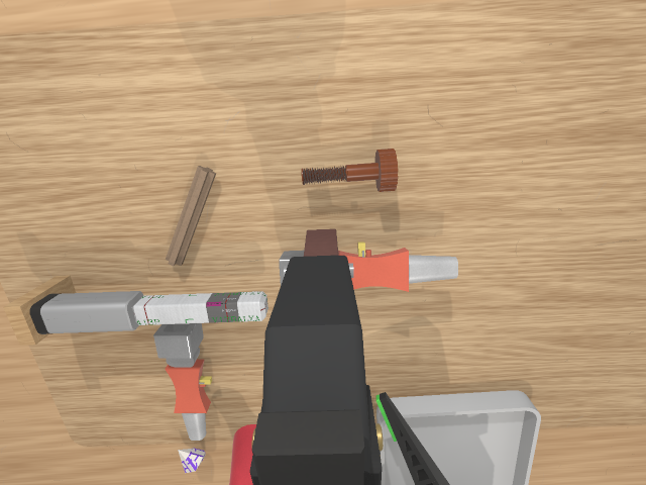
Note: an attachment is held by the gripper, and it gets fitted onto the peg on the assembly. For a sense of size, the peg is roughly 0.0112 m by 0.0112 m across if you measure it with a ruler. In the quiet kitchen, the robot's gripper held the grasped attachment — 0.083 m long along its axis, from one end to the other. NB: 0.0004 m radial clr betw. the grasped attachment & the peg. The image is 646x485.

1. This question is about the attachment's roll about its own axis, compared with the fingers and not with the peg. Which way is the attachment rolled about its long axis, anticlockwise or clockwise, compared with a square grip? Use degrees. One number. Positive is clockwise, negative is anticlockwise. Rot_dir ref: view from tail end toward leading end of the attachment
16

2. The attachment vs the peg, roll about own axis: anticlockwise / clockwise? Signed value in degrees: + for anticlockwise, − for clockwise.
-10

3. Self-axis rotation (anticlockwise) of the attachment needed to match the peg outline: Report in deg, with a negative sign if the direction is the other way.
10

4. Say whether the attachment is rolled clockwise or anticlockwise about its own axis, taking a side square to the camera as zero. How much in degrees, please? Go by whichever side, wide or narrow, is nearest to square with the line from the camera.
16° anticlockwise

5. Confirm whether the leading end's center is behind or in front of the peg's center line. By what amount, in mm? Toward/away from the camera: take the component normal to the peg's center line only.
Hard to tell from this view: somewhere between 15.0 mm in front and 4.0 mm in front. A closer look or another angle would help.
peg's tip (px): (266, 305)
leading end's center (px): (282, 273)
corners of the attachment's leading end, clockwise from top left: (284, 250), (286, 286), (281, 299), (278, 259)
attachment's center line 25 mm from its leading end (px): (334, 271)
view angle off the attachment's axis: 82°

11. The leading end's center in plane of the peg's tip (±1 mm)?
no
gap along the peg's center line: 9.3 mm
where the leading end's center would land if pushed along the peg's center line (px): (263, 274)
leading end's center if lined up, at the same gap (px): (285, 305)
